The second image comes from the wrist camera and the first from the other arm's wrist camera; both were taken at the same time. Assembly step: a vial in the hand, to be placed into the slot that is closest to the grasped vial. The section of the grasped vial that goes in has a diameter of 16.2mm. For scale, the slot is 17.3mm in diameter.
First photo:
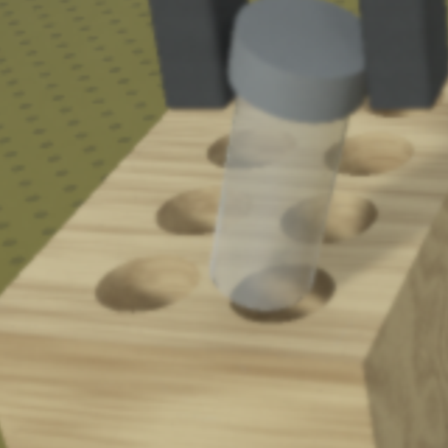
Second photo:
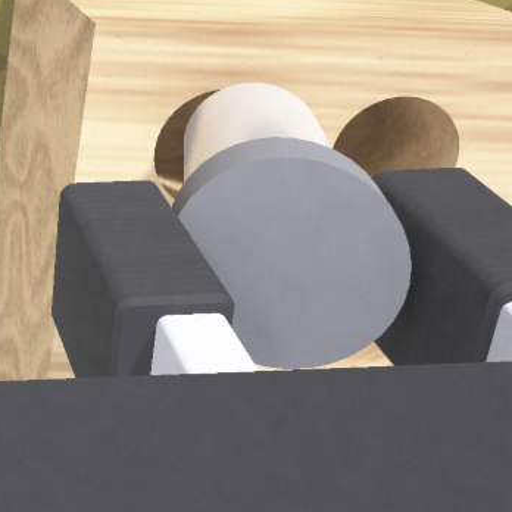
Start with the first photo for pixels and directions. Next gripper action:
Tilt the vial's back end 15 degrees left and 13 degrees away from the camera, pivoting on its leading end. Move the vial 2.9 mm right and 1.7 mm away from the camera. Then guide it straight in.
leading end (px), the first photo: (260, 277)
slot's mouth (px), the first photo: (282, 292)
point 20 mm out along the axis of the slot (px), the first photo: (262, 185)
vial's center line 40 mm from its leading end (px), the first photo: (300, 73)
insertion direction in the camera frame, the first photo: [0.06, 0.83, 0.55]
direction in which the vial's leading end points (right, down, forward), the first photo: [-0.26, 0.72, 0.65]
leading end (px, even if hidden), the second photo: (250, 143)
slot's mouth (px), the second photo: (218, 151)
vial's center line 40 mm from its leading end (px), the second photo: (278, 242)
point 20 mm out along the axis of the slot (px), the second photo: (284, 211)
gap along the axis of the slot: 4.7 mm
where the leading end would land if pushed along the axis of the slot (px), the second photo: (236, 131)
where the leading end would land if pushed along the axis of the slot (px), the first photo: (265, 301)
